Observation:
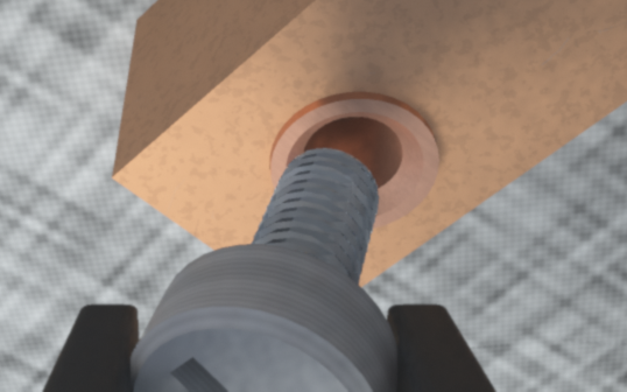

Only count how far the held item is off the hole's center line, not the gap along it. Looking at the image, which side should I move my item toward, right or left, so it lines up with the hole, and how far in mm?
Right, 2.9 mm
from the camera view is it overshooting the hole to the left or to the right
to the left
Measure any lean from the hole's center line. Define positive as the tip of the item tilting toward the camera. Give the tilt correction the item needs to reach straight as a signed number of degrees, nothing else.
11
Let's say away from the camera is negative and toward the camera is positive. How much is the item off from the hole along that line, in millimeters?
+7.1 mm
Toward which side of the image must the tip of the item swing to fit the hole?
Left
